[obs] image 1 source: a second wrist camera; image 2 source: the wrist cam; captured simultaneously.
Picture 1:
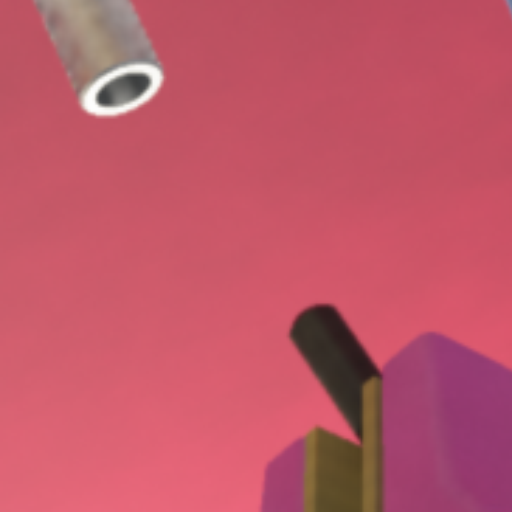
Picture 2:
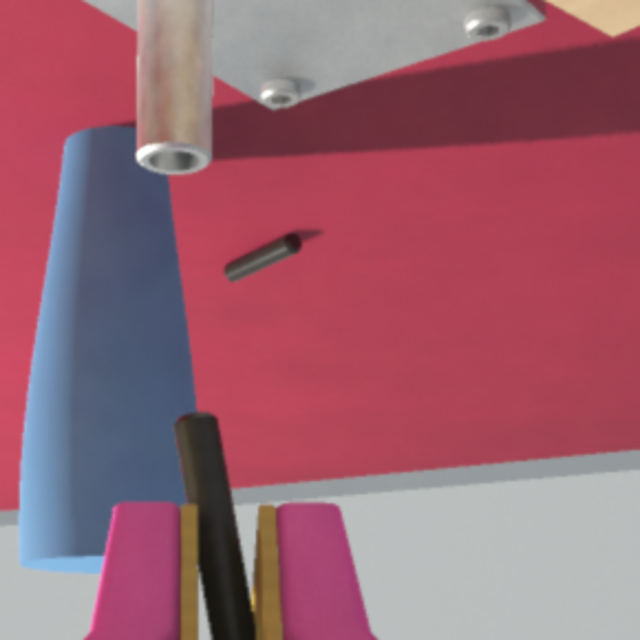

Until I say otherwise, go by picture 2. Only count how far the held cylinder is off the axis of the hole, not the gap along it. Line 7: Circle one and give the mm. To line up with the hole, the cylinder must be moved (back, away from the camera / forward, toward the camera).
Forward, toward the camera, 7 mm

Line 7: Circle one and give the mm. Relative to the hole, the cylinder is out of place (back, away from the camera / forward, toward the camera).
Back, away from the camera, 7 mm

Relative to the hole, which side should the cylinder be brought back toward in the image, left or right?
Left

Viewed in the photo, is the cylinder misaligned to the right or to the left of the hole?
Right

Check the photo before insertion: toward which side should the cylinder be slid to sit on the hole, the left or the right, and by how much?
The left, 2 mm

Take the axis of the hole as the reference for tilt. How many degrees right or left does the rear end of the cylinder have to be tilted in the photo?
10° left.

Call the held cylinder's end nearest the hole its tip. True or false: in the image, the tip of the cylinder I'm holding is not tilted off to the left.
False

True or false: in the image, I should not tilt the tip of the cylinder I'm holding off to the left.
True
